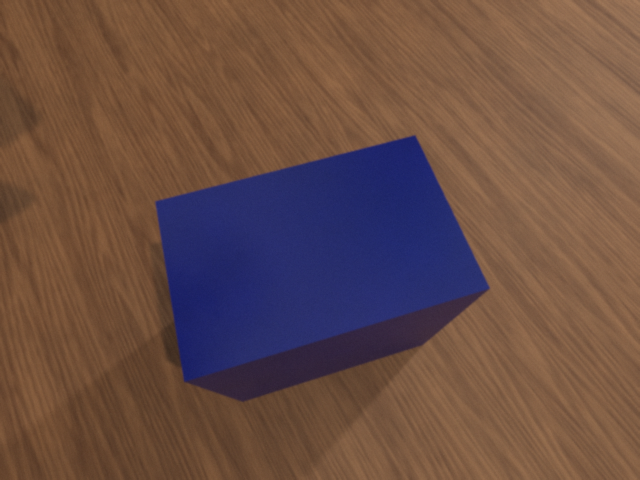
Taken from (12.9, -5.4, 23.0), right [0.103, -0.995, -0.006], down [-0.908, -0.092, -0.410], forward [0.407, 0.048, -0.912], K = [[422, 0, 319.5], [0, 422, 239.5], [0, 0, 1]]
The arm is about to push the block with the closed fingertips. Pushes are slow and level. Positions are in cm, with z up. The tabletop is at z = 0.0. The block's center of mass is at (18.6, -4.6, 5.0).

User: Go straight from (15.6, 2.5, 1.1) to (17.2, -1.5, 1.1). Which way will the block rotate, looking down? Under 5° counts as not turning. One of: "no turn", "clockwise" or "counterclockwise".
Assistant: no turn
